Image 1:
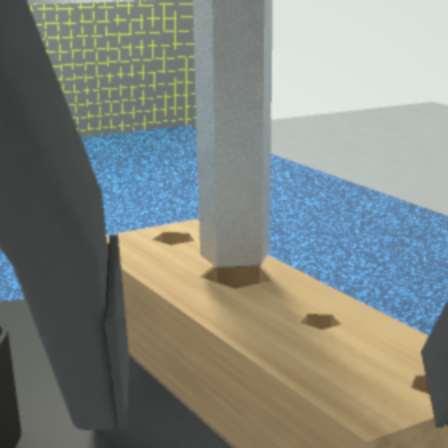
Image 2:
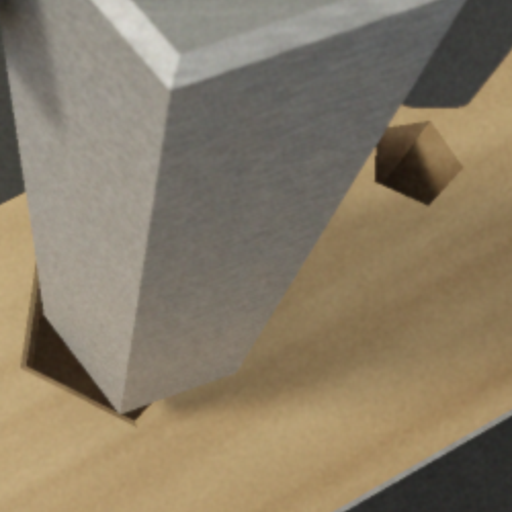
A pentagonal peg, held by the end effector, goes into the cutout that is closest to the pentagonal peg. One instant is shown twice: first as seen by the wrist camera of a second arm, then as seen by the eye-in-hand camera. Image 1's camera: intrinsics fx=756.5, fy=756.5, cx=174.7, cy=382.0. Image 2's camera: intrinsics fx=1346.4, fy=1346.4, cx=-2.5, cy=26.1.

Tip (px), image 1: [235, 259]
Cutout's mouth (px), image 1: [237, 274]
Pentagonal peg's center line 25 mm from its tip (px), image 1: [235, 192]
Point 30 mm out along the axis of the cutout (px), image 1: [239, 196]
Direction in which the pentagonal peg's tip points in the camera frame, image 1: [0.04, 0.89, 0.45]
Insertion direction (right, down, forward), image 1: [0.01, 0.87, 0.49]
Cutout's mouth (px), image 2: [115, 318]
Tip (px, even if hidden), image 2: [147, 314]
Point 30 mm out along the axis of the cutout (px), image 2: [129, 261]
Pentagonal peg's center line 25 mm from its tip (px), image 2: [155, 271]
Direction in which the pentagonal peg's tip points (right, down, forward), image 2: [0.06, 0.40, 0.92]
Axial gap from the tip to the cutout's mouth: 7.3 mm
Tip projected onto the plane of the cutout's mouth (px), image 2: [143, 326]
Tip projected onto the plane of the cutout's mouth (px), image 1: [235, 277]
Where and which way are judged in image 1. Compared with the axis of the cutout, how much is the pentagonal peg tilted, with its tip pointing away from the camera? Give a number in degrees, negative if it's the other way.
-2
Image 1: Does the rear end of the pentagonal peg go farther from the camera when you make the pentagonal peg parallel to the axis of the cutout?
No
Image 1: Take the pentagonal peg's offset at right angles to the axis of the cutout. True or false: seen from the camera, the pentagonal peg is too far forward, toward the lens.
True
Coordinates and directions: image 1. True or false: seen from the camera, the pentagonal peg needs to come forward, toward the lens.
False
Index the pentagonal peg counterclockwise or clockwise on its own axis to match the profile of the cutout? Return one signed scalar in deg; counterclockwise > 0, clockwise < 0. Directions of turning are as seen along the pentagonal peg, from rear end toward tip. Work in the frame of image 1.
27
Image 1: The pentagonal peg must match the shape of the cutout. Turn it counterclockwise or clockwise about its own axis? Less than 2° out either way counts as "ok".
Counterclockwise
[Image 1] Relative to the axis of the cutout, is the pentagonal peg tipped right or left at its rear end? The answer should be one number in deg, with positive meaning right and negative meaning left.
-2
